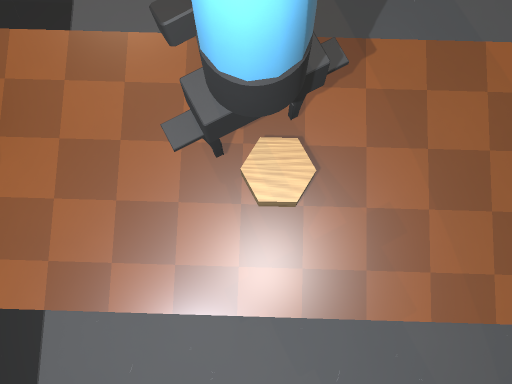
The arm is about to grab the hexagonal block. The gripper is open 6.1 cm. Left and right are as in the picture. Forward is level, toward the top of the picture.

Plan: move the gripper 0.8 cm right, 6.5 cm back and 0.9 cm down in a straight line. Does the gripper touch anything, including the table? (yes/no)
yes
